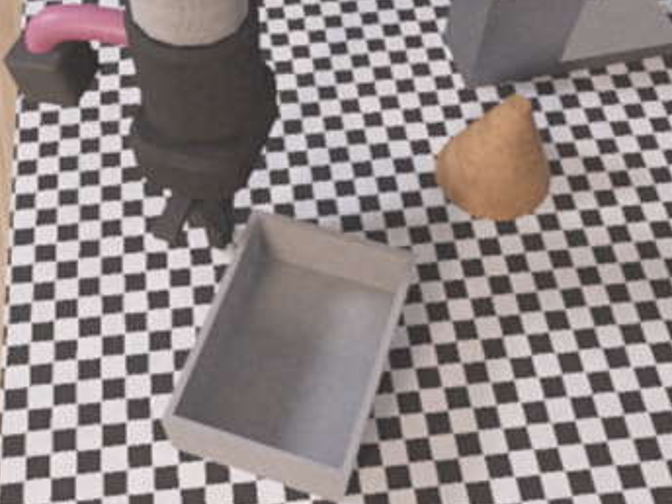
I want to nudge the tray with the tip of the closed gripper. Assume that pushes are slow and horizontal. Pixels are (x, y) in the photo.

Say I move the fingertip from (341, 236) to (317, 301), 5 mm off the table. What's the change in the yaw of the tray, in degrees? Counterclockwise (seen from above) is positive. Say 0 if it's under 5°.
0
